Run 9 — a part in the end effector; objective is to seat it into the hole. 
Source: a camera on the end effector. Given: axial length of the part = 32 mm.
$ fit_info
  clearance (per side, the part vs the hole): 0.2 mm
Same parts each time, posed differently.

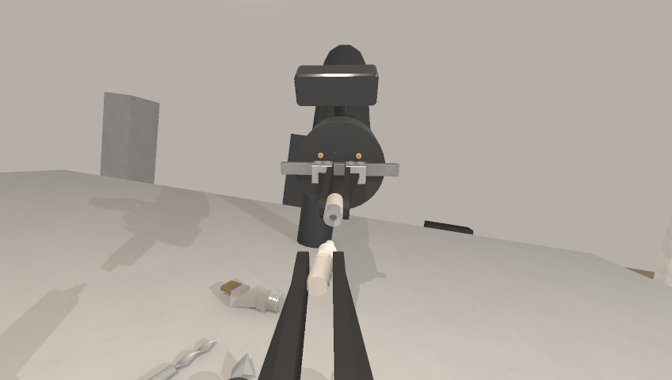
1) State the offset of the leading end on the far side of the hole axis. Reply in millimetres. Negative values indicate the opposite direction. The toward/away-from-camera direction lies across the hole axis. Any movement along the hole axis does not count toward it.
-1.5
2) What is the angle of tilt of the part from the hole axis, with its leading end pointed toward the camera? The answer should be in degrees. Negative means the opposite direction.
-4

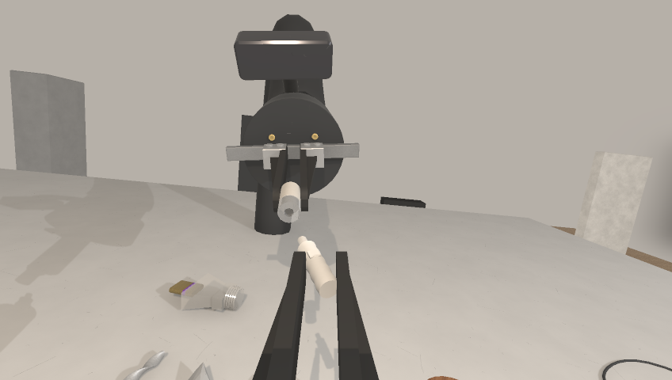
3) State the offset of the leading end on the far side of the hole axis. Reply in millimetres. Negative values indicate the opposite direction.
7.6

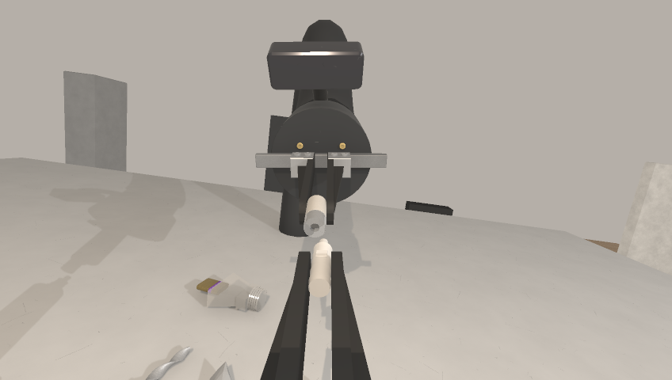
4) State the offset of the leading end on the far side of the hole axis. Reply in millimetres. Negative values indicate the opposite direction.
3.1
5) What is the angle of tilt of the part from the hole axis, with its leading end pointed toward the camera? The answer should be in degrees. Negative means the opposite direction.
-5

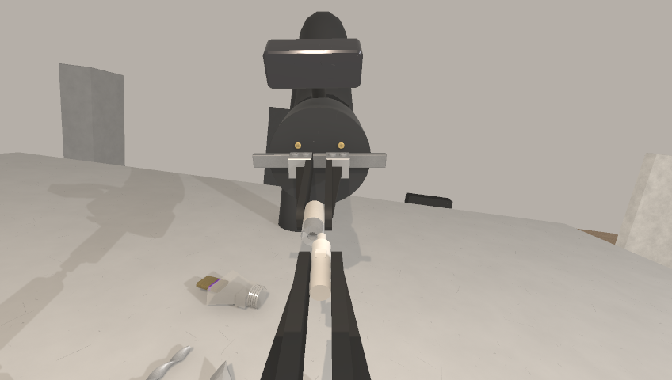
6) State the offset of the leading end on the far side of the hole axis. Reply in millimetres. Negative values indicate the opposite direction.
-2.0
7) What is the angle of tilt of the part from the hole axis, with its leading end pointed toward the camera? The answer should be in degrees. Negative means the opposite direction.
2

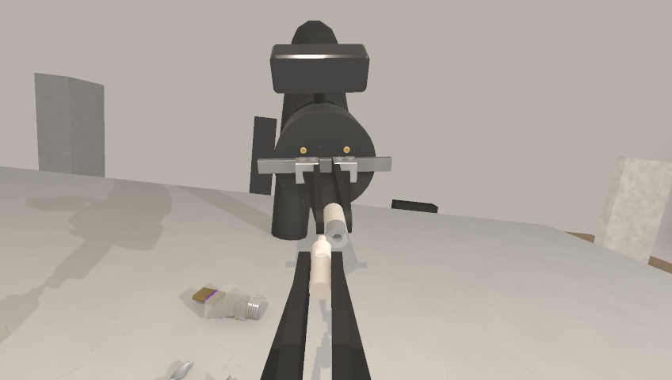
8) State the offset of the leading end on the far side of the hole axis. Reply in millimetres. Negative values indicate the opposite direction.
-0.8

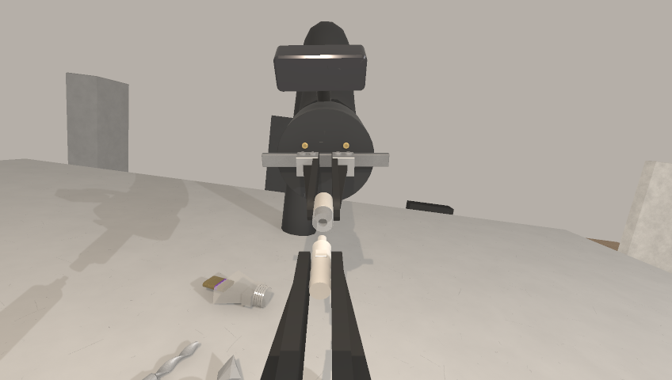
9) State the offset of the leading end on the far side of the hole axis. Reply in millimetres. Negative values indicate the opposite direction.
0.0
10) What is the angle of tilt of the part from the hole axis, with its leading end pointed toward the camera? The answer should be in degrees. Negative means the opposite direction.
0

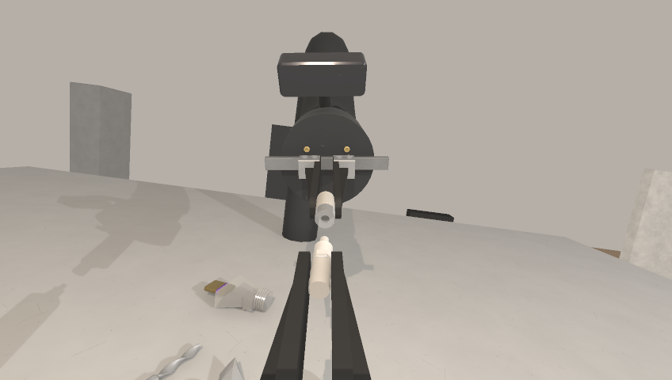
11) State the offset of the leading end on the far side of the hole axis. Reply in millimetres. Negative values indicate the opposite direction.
0.0
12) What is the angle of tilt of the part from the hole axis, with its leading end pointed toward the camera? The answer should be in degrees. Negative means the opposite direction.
0
